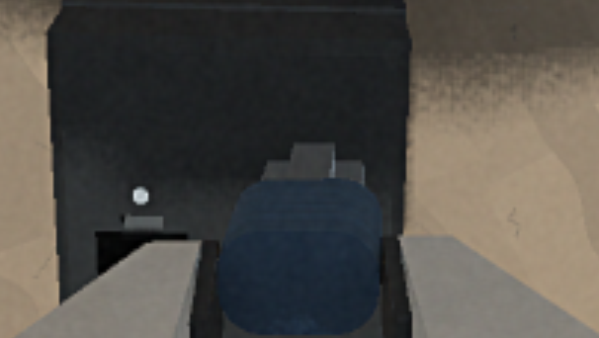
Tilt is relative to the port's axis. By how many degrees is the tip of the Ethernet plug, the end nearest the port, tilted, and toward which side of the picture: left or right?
4° to the right

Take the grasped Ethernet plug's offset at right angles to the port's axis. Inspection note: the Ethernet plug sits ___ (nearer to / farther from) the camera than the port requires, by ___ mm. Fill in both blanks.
Nearer to, 15.2 mm

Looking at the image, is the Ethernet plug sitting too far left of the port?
No
